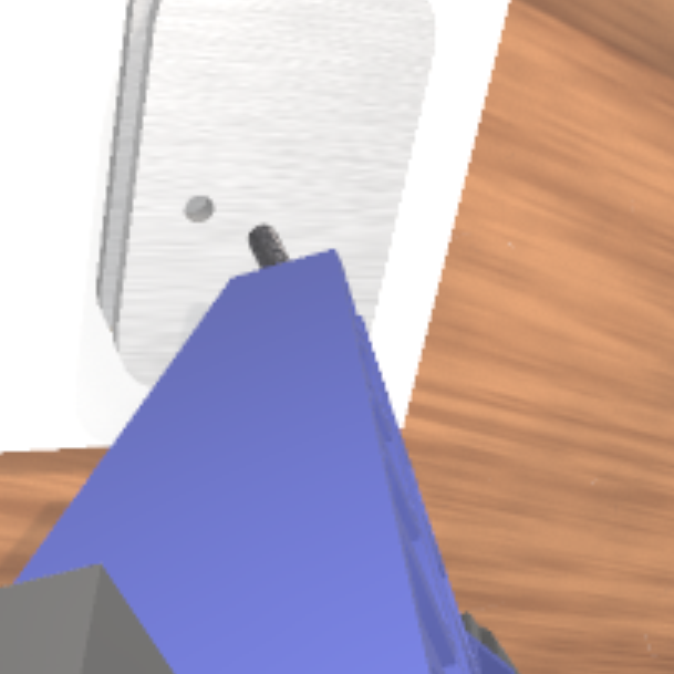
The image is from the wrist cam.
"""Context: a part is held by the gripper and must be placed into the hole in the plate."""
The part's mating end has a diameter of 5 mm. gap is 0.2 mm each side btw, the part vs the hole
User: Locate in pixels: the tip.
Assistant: (261, 236)

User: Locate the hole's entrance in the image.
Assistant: (199, 209)

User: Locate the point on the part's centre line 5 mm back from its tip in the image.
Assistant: (269, 251)

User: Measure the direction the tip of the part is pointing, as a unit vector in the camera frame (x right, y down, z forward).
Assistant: [-0.27, -0.50, 0.82]

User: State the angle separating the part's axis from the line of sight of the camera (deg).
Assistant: 33 degrees

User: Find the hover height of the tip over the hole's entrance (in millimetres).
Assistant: 19.1 mm

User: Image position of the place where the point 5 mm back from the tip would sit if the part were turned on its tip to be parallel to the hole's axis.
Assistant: (271, 249)

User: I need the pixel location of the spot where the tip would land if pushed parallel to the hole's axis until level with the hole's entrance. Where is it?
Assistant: (228, 193)

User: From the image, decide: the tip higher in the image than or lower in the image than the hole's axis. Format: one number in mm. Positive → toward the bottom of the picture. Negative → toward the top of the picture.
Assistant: -2.2

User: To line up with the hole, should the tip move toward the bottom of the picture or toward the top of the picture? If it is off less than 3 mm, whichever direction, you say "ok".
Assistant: ok
